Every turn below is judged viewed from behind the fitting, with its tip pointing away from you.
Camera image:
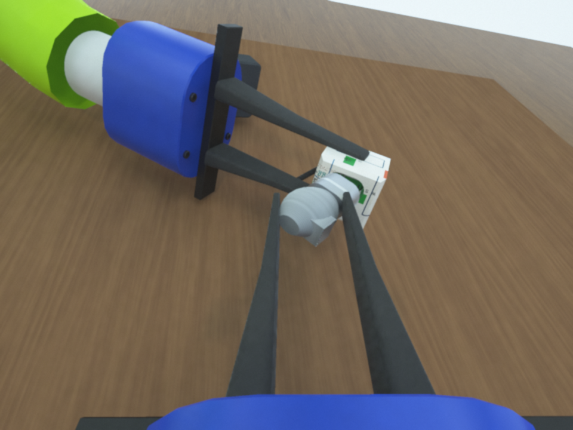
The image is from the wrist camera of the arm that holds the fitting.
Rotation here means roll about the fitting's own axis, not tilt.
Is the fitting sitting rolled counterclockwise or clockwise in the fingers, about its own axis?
Clockwise
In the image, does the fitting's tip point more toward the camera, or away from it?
Away
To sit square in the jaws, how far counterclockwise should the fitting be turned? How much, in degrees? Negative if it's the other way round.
+21
